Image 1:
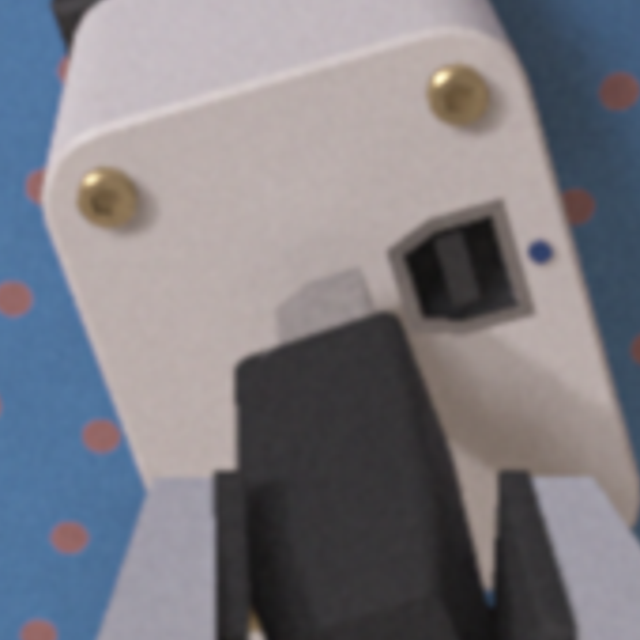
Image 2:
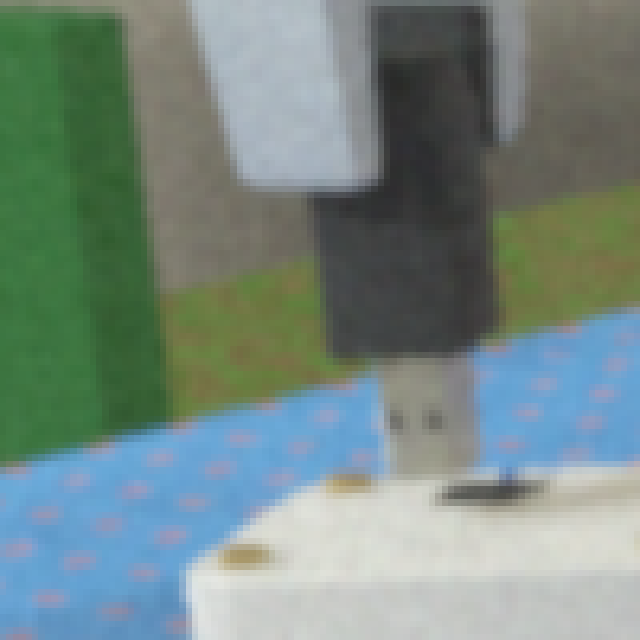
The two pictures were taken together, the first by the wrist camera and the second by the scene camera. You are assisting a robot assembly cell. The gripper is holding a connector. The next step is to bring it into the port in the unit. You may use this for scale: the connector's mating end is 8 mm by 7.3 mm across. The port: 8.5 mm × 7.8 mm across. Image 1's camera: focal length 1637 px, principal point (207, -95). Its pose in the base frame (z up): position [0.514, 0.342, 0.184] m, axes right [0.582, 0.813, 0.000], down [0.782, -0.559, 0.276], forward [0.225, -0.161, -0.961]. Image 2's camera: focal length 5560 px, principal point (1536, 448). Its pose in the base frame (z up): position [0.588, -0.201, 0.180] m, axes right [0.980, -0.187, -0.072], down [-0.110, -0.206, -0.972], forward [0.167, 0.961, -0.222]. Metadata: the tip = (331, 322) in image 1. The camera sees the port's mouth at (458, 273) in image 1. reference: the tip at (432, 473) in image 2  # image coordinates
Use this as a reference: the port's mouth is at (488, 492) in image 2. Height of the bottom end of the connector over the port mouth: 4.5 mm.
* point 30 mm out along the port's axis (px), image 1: (529, 511)
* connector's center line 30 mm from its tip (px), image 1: (368, 583)
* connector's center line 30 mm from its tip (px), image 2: (394, 153)
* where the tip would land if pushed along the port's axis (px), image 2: (437, 520)
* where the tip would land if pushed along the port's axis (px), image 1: (327, 293)

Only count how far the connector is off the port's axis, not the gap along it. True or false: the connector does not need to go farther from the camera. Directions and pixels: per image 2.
False

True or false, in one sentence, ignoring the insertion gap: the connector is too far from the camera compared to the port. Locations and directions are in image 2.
False, it is not too far from the camera.

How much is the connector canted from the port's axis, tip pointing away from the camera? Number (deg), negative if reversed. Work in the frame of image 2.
0.0

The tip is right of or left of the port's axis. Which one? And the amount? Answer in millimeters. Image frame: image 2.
left, 4.9 mm

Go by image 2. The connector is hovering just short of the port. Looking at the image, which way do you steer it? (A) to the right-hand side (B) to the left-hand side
A
